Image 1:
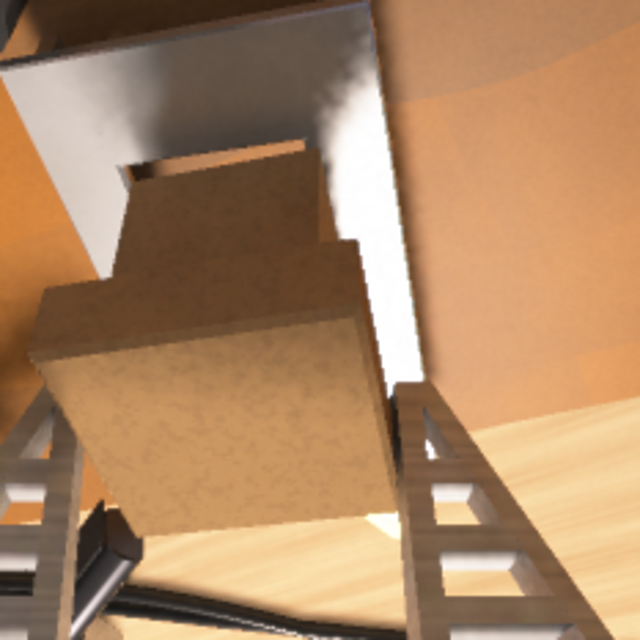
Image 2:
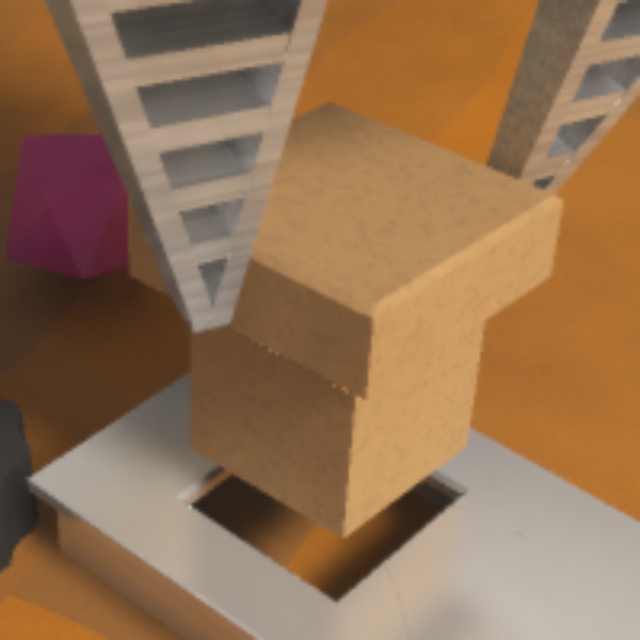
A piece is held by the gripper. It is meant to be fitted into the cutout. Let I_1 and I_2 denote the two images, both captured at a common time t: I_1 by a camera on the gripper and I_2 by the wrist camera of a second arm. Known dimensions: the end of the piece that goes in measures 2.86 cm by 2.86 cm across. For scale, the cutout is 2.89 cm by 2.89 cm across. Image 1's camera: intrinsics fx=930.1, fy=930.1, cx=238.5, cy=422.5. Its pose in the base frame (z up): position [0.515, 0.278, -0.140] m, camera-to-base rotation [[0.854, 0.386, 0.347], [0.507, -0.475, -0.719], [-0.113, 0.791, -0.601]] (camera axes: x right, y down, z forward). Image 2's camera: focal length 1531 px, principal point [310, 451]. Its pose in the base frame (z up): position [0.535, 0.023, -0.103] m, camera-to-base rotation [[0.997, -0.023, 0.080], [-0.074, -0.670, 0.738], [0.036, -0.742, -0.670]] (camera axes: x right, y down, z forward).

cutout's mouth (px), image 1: [233, 228]
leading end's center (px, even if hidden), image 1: [246, 236]
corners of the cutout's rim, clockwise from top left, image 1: [122, 168], [302, 142], [335, 283], [176, 299]
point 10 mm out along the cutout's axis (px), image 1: [226, 270]
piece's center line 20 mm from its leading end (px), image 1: [239, 323]
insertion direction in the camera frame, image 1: [0.11, -0.79, 0.60]
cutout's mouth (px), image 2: [323, 493]
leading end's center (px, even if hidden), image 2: [329, 453]
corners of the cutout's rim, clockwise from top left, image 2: [183, 496], [312, 402], [461, 489], [335, 597]
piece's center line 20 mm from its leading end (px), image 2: [337, 338]
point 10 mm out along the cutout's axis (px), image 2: [326, 442]
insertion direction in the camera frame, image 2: [-0.04, 0.74, 0.67]
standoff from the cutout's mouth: 4.5 mm
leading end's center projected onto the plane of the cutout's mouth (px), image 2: [327, 476]
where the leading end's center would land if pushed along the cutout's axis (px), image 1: [249, 217]
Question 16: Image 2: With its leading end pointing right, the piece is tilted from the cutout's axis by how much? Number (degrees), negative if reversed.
-0.8
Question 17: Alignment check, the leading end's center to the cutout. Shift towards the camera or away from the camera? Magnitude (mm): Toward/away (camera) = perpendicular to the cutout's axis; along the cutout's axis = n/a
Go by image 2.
3.7 mm towards
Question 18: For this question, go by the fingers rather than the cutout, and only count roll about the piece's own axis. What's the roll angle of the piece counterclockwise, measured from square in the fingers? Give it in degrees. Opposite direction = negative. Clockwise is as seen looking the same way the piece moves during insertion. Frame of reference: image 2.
14.3
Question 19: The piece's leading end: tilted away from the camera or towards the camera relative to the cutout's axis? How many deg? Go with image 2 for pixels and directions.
4.4° towards
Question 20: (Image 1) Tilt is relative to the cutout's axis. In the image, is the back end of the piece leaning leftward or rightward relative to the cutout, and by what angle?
Rightward, 2.9°
